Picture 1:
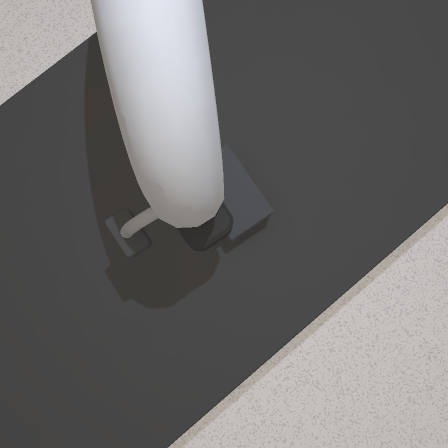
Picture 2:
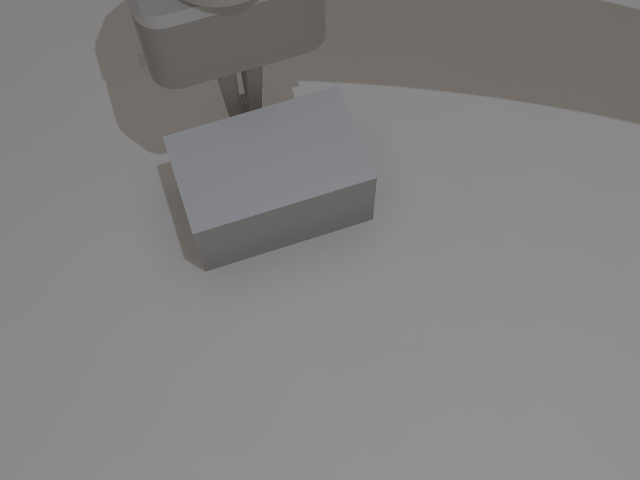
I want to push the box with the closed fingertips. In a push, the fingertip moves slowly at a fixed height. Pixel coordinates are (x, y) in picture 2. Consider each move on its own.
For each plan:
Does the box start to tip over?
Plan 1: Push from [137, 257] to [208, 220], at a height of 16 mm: No.
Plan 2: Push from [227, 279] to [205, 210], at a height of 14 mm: No.
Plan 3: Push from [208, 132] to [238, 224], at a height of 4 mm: No.
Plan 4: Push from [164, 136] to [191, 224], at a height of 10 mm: No.
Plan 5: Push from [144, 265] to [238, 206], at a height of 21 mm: No.
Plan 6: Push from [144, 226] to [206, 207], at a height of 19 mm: No.
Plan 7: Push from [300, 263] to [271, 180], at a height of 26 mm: No.
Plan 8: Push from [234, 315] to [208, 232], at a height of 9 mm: No.
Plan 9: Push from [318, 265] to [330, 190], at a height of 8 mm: No.
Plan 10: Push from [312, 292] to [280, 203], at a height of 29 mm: No.
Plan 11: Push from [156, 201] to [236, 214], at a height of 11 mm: No.
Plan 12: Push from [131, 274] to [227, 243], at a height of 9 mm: No.
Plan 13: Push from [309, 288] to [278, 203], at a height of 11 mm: No.
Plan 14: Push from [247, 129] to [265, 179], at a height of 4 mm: No.
